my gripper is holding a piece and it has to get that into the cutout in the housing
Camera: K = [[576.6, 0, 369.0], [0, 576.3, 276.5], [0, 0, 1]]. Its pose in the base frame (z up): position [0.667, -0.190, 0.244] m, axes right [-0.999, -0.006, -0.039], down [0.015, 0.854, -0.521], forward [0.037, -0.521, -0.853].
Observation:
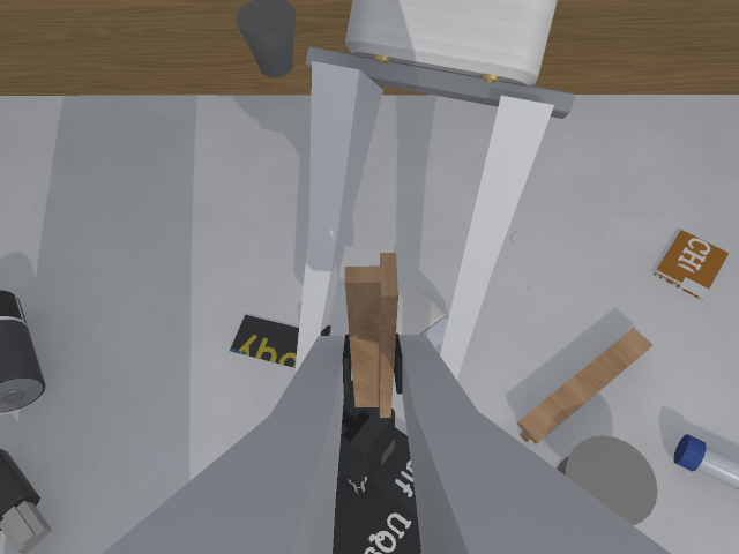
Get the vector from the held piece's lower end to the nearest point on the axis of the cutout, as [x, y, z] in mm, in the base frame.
[9.6, -2.3, 0.0]
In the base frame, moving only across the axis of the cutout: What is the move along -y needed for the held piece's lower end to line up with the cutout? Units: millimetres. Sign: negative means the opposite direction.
2.3
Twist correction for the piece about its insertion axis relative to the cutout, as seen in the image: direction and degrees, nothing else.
clockwise 38°
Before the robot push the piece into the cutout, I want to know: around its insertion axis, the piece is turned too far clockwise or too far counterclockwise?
Too far counterclockwise
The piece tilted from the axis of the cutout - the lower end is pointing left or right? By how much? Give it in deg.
Left, 2°
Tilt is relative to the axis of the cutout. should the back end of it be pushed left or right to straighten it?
left
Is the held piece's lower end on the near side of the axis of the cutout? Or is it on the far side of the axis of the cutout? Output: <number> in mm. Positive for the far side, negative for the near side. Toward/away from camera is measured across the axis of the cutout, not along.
-3.9
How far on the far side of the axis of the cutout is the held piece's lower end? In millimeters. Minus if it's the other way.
-3.9
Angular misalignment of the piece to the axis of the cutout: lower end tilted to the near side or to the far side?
Near side
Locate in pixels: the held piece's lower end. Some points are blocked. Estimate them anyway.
x=372, y=401
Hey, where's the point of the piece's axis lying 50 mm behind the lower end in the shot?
x=371, y=321
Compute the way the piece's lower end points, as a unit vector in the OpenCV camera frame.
[0.01, 0.55, 0.83]
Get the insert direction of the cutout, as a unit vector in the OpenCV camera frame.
[0.04, 0.52, 0.85]
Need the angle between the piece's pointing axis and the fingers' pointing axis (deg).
45°
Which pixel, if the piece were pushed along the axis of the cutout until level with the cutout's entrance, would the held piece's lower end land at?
x=375, y=425
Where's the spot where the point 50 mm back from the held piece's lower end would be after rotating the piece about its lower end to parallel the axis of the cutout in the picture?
x=365, y=328
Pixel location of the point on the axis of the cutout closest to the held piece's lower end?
x=341, y=394
